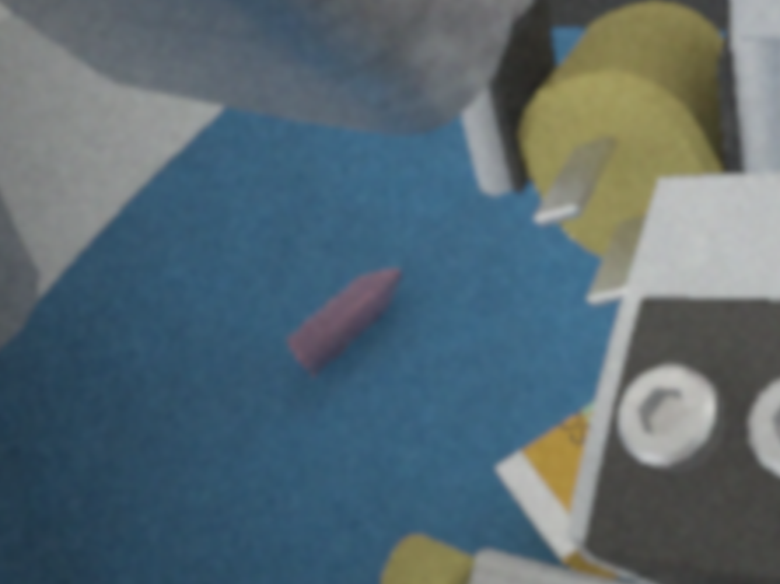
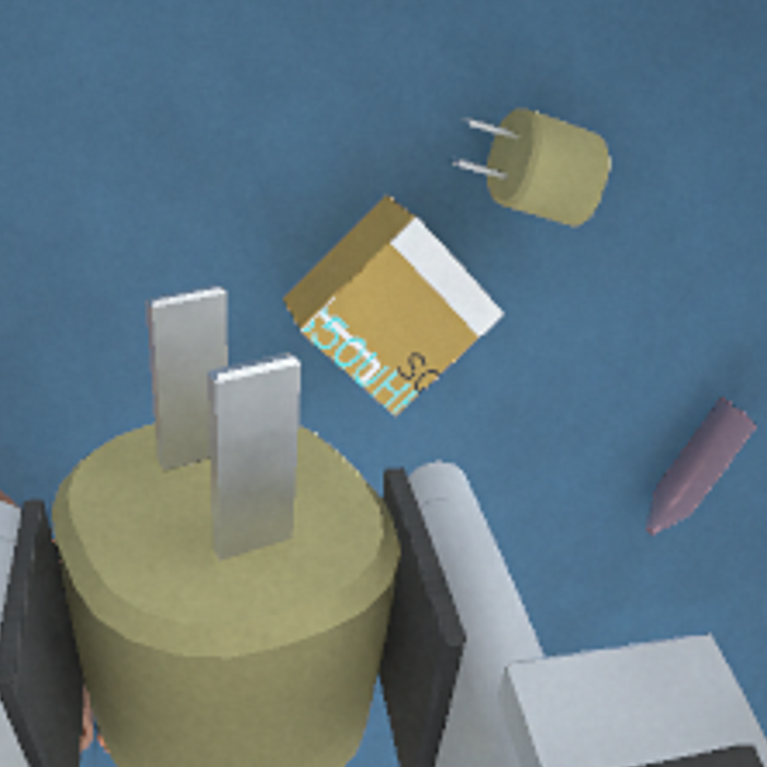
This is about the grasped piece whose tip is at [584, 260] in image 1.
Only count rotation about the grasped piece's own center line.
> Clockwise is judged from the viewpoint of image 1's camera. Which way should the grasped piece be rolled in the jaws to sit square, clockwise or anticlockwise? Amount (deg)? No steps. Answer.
Clockwise, 19.7°
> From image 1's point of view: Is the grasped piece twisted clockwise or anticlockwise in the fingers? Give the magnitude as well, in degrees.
Anticlockwise, 19.7°
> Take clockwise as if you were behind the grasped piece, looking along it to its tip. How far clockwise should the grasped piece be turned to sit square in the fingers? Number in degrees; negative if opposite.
-19.7
